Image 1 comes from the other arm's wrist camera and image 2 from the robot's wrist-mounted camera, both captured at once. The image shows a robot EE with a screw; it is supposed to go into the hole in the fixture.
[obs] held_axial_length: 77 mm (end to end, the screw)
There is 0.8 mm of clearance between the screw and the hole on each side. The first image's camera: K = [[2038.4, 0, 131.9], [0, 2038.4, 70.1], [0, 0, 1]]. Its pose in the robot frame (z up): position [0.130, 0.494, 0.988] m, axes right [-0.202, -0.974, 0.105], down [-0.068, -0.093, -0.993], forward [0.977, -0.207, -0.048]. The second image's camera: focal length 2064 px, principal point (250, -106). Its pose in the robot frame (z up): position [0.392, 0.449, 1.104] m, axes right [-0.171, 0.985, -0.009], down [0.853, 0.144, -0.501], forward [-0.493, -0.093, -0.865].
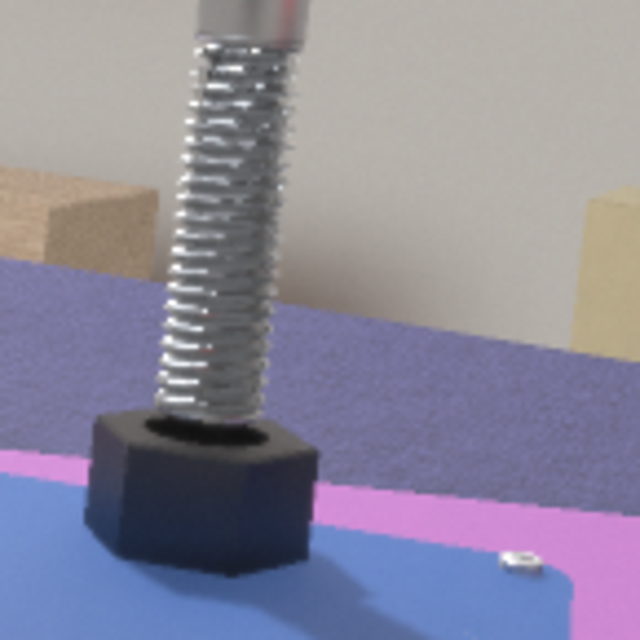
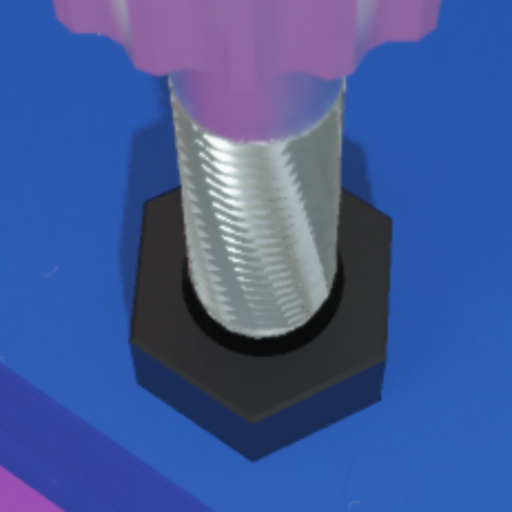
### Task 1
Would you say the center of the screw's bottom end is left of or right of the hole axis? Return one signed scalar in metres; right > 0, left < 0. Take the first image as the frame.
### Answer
0.000
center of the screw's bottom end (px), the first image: (208, 412)
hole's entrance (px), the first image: (206, 430)
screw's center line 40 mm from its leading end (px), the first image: (250, 34)
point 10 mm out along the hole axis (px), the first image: (216, 337)
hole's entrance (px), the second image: (262, 277)
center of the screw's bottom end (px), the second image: (262, 269)
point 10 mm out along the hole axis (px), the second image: (262, 233)
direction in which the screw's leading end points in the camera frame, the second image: [0.01, 0.50, 0.87]
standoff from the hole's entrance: 0.002 m
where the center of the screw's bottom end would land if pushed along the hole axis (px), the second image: (262, 277)
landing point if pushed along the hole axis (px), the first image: (206, 430)
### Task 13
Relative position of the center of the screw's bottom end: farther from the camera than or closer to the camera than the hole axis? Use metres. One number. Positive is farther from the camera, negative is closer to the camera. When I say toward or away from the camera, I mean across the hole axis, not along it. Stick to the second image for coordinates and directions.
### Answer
0.000
